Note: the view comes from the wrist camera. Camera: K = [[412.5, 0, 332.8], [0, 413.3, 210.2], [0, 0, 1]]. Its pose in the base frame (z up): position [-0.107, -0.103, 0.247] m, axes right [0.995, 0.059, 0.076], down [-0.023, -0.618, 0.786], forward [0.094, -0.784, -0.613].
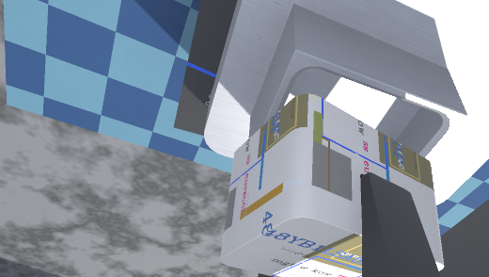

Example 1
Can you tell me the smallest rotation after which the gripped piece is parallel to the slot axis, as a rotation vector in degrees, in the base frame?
[-11, 4, 0]
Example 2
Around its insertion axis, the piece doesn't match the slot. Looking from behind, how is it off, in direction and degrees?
Clockwise by 15°
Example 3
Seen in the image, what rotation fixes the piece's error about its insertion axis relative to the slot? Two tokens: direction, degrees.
anticlockwise 15
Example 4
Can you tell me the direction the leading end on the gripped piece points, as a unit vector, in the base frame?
[0.06, 0.19, -0.98]
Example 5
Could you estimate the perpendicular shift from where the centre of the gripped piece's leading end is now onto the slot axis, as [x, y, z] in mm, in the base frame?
[8.7, -6.5, 0.0]
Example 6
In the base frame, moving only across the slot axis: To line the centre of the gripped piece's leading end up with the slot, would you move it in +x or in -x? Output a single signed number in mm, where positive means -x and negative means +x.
-8.7
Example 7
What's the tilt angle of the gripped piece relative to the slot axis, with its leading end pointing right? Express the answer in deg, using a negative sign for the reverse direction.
+6
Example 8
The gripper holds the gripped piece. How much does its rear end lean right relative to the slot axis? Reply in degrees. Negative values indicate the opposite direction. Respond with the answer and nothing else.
-6
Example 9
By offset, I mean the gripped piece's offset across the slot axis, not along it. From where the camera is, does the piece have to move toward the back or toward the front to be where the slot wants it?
back
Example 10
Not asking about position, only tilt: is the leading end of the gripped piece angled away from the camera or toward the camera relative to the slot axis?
Toward
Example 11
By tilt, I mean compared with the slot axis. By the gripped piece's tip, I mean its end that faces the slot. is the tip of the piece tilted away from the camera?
no
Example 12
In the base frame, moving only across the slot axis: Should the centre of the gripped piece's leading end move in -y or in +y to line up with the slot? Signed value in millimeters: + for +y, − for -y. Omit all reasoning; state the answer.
-6.5
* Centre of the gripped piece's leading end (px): [334, 160]
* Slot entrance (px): [353, 140]
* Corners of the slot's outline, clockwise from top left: [303, 66], [451, 120], [389, 193], [261, 160]
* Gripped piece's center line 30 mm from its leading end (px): [334, 246]
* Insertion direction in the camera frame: [-0.08, -0.79, 0.61]
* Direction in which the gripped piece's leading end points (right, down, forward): [0.00, -0.89, 0.46]
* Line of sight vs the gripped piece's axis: 56°
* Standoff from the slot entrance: 16.5 mm
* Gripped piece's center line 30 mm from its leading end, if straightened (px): [342, 237]
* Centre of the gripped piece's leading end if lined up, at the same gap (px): [358, 174]
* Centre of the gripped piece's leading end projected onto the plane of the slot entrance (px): [330, 127]
